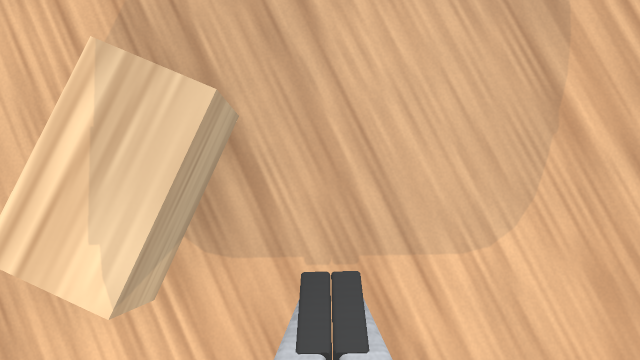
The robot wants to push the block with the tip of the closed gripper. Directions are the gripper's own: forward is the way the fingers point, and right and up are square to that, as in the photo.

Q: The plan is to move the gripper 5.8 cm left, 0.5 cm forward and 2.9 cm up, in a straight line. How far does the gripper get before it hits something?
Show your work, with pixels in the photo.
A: Path of the gripper's tip: (330, 282) to (59, 169)
Height above the table: 0.8 cm to 2.0 cm
After 3.2 cm, a finger hits the block at (167, 219).
Answer: About 3.2 cm
